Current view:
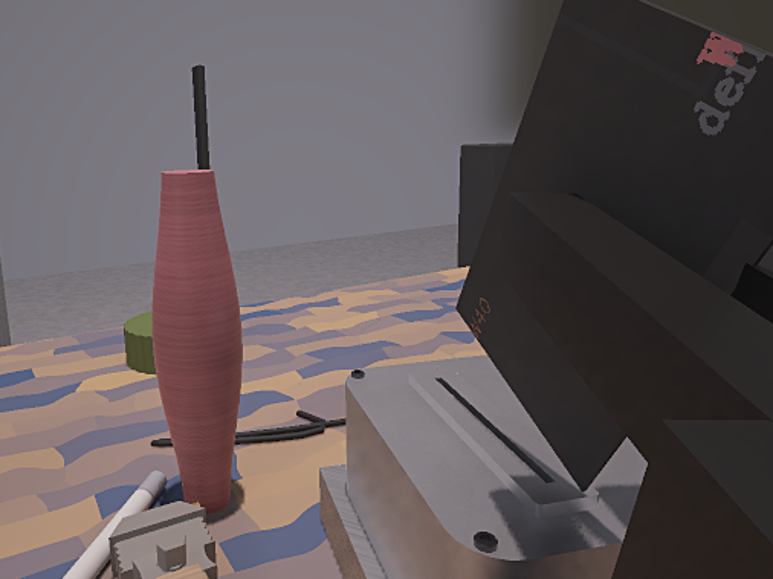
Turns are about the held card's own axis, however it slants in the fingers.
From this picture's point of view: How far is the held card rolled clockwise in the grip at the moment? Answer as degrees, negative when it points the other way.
-16
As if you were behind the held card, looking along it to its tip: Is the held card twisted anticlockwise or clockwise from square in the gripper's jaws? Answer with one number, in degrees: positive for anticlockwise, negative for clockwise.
16
